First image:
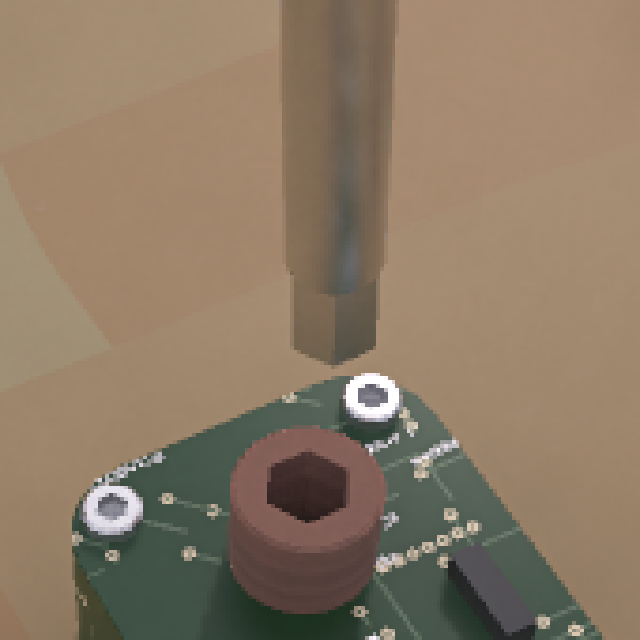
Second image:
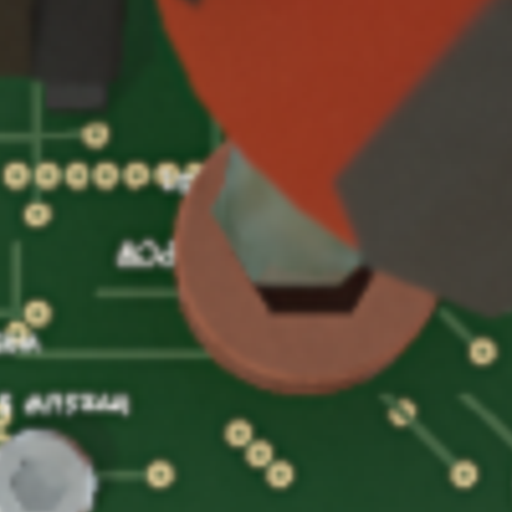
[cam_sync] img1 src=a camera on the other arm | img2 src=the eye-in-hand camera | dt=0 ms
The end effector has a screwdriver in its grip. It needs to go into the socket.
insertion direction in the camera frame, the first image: [0.05, 0.51, 0.86]
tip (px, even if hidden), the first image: (334, 332)
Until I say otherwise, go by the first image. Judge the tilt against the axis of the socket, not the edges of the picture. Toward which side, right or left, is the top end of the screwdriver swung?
left
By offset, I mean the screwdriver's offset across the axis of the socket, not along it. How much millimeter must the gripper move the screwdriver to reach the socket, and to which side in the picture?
1 mm to the left
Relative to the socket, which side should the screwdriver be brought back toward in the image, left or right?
Left
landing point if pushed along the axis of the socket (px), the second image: (282, 254)
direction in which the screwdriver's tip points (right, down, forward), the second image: [0.00, 0.15, 0.99]
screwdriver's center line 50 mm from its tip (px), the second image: (432, 43)
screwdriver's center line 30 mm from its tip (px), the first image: (337, 72)
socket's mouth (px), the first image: (308, 486)
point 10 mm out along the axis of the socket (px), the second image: (317, 226)
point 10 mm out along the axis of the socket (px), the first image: (313, 421)
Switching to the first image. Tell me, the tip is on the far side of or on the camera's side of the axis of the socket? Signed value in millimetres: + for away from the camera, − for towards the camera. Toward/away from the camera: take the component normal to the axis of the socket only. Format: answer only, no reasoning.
1
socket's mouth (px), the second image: (310, 246)
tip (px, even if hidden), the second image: (293, 211)
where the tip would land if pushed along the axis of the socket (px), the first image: (319, 476)
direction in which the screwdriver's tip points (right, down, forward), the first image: [0.10, 0.48, 0.87]
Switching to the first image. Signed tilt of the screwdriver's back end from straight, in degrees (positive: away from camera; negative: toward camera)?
-2°
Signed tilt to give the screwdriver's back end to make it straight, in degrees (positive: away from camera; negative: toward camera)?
+2°
